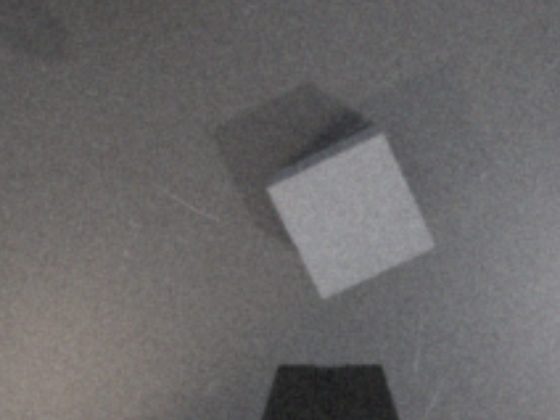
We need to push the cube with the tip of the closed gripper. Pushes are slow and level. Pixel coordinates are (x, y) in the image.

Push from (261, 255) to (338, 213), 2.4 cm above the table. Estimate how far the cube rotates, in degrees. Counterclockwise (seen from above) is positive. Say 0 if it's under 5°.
0

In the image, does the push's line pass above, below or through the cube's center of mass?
Through it

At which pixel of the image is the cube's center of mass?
(350, 206)

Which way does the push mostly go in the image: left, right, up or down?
right
